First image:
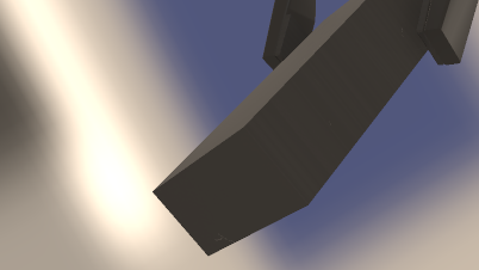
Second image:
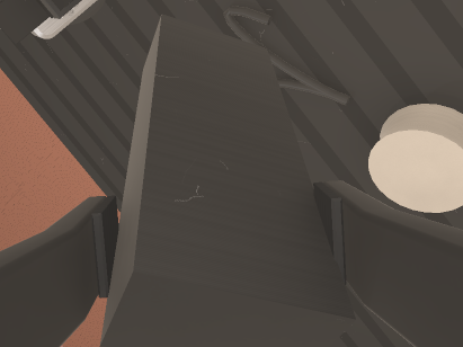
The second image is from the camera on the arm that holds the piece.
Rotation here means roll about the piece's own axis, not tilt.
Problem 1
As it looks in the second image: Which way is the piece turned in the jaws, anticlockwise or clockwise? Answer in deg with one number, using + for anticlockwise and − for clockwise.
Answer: -24
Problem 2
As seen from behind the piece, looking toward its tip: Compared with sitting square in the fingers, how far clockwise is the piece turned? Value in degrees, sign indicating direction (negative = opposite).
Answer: 24
